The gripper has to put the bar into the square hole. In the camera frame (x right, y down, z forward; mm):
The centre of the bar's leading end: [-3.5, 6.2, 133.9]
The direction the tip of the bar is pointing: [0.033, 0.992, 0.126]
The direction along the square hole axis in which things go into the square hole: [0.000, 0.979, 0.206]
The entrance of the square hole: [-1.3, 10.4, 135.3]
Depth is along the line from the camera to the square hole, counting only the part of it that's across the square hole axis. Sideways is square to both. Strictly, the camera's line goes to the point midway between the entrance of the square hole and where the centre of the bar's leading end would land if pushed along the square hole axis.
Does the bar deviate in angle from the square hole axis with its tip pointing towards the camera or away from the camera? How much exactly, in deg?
Towards, 5 degrees

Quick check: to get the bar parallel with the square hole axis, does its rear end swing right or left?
Right

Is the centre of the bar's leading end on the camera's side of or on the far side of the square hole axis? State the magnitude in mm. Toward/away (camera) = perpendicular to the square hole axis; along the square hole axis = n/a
0 mm

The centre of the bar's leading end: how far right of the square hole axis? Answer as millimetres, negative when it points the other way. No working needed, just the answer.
-2
